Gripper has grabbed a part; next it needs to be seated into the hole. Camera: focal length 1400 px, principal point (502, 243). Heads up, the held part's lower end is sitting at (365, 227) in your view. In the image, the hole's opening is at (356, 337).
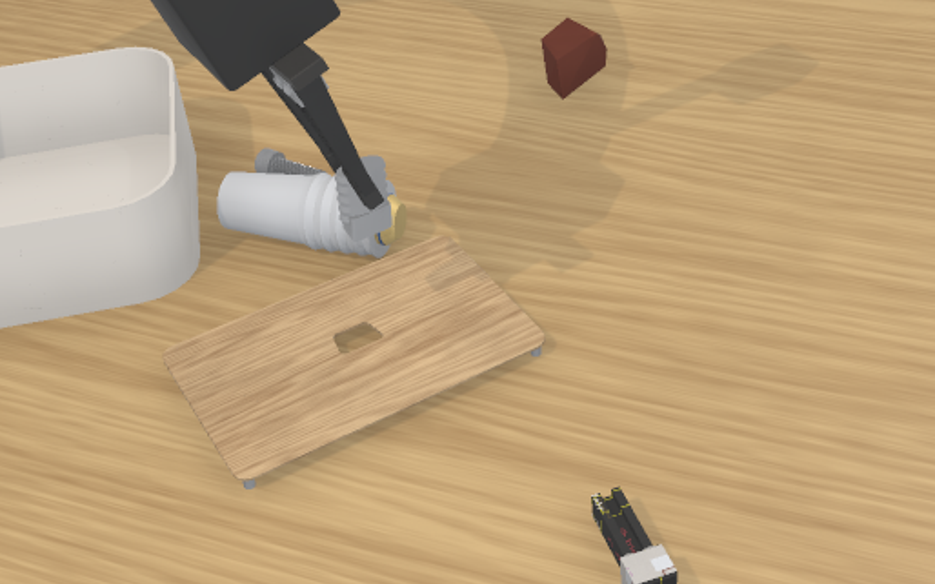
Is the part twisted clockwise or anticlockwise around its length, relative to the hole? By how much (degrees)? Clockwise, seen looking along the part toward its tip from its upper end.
6 degrees anticlockwise
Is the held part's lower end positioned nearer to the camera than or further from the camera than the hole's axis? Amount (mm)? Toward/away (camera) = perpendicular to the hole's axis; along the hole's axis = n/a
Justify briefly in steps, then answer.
Tip at (365, 227), hole at (356, 337)
Gap along the axis ≈ 55.6 mm
Pushed straight in, it lands at (381, 322)
Its miss has a component of 9.7 px further from the camera
Scale that way ≈ 1.41 px/mm
Offset = 9.7 / 1.41 = 6.9 mm
Answer: 6.9 mm further
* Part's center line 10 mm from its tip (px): (364, 209)
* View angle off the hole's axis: 49 degrees
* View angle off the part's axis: 55 degrees
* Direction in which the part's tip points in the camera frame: [0.02, 0.81, 0.59]
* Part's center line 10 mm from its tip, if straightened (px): (362, 209)
